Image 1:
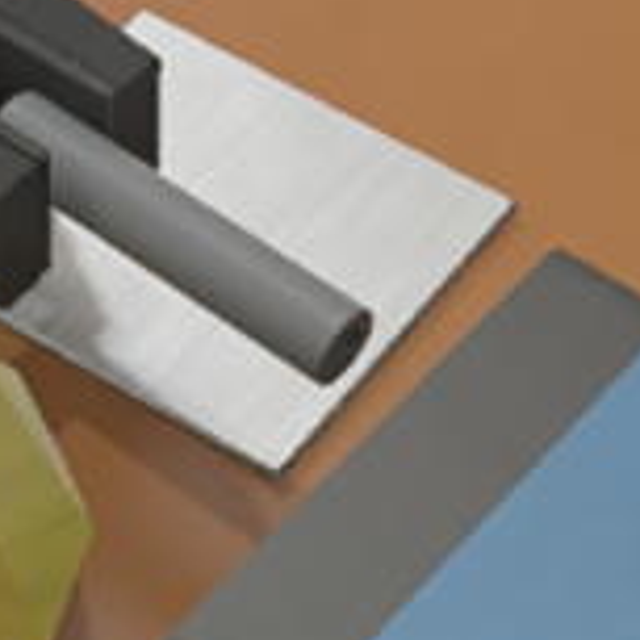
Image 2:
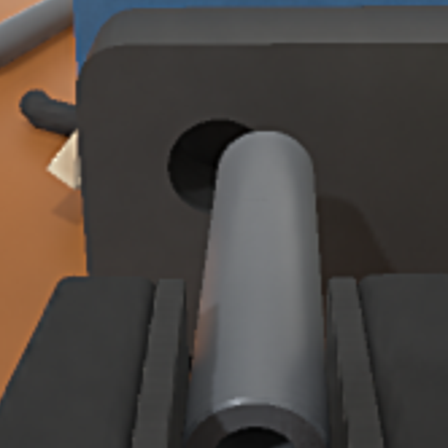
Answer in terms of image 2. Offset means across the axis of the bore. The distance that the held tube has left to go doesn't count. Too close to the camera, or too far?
Too close.
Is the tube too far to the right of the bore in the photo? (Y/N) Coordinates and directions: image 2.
Y
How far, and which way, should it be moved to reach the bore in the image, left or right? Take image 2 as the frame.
4.6 mm left
